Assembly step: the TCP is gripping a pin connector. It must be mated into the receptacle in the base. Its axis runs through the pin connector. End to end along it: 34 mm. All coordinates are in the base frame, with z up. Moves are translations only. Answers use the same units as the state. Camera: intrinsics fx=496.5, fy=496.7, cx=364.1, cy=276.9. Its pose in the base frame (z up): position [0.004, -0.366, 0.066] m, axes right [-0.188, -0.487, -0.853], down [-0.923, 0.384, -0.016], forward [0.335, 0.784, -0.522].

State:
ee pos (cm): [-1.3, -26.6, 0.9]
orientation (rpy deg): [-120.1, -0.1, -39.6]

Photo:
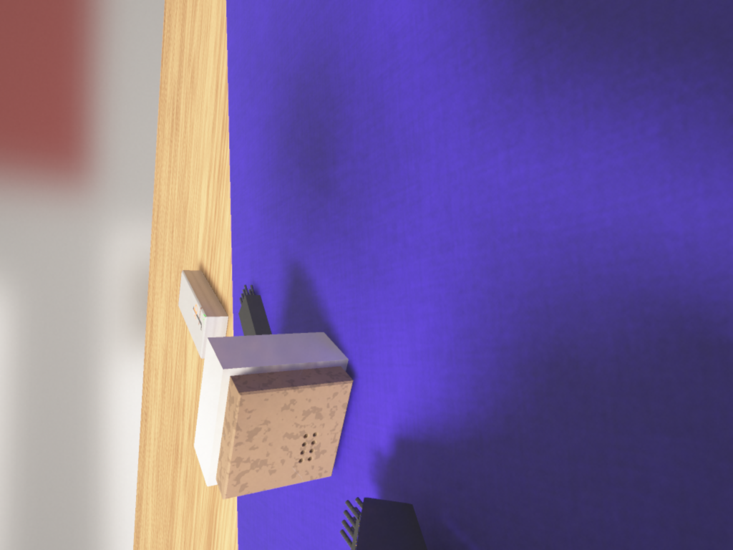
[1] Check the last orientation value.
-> [-120.1, -0.1, -39.6]

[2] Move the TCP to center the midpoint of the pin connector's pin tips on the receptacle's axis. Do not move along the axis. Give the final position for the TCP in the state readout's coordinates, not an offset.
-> [-1.3, -26.6, 0.9]
